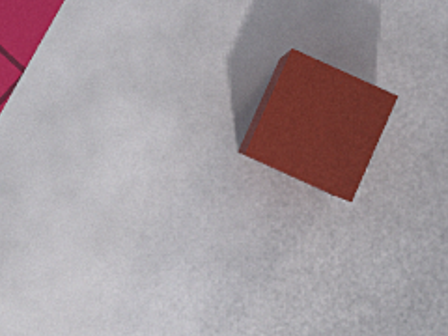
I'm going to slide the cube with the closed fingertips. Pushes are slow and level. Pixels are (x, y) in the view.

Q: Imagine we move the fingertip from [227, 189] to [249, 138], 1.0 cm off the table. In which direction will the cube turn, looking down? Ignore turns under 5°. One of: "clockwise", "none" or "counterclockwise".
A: clockwise
